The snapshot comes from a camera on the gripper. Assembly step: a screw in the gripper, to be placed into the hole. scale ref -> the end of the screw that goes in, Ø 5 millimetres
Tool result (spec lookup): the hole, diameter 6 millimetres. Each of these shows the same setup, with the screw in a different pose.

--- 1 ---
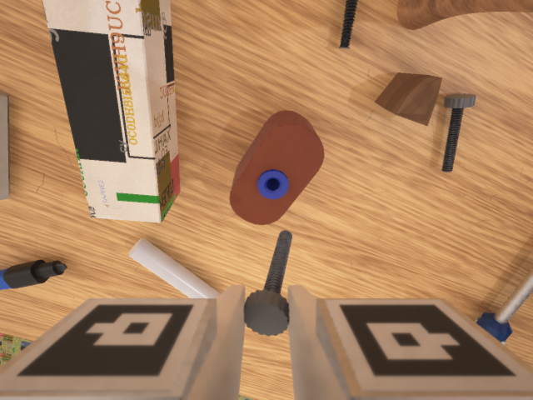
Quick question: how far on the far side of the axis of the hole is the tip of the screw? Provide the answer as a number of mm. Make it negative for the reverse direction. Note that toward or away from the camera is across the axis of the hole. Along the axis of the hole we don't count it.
+6.8
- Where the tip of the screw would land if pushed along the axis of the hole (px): (282, 198)
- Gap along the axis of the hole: 28.7 mm

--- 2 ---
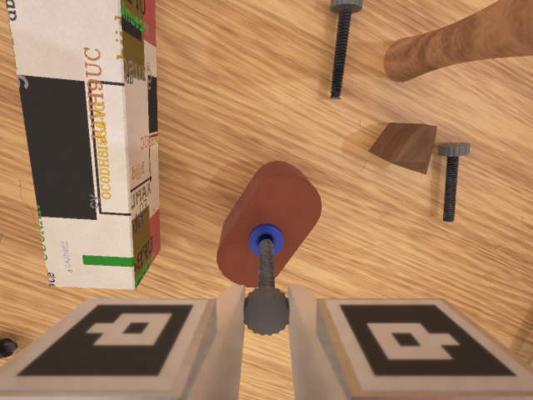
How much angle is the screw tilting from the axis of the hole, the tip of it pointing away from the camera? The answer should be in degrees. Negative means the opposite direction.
-2
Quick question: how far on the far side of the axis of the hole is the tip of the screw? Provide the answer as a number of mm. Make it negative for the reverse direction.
-1.5
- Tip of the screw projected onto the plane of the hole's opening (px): (265, 238)
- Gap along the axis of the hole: 5.4 mm

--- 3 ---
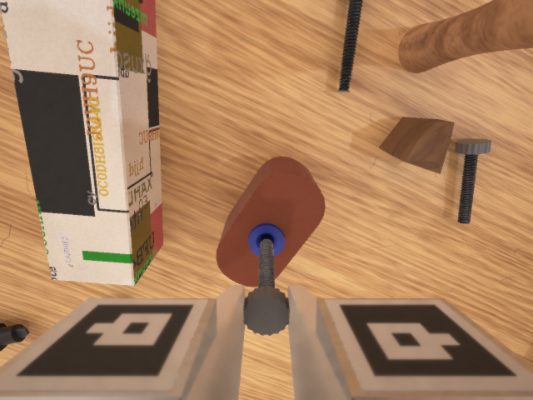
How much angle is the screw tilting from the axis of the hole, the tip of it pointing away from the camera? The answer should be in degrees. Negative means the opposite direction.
0
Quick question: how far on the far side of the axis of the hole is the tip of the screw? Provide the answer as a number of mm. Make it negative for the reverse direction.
0.0
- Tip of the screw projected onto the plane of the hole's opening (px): (266, 241)
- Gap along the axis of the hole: 2.2 mm
